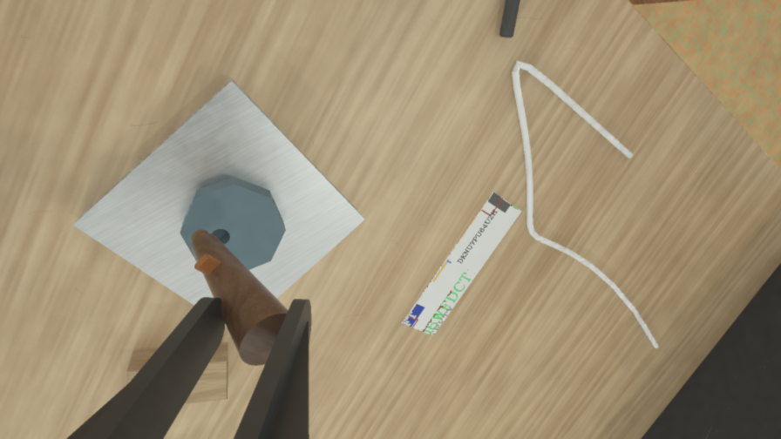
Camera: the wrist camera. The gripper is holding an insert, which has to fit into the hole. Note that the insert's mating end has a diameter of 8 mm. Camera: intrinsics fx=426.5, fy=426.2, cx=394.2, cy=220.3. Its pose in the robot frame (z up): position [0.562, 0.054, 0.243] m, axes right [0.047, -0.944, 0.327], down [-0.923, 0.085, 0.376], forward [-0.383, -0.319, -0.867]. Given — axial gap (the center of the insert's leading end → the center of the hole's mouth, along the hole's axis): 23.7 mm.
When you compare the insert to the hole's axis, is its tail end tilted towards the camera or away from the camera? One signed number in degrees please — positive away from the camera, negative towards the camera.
5
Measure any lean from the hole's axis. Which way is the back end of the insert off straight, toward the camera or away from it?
Away from the camera, by 5°.
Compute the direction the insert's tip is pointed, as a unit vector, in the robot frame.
[0.15, 0.34, -0.93]
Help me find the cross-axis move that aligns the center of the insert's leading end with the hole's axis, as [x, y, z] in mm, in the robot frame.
[-11.5, -6.9, 0.0]
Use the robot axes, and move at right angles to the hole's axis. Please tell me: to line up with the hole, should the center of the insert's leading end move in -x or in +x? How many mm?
-x, 11.5 mm
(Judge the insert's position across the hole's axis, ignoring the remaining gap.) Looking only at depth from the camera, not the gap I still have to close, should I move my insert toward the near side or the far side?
Toward the far side.
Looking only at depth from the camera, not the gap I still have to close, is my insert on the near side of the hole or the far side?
It's on the near side.
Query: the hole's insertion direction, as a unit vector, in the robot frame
[0.00, 0.00, -1.00]
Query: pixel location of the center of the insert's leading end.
(199, 236)
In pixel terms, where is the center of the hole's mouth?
(220, 237)
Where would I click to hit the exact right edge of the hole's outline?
(229, 237)
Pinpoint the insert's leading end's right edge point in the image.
(208, 236)
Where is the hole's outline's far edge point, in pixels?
(219, 245)
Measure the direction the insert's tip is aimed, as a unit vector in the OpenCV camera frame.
[-0.62, -0.45, 0.64]
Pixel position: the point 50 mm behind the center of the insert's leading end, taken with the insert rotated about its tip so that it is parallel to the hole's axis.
(189, 295)
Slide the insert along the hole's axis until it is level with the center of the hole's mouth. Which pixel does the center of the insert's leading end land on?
(203, 217)
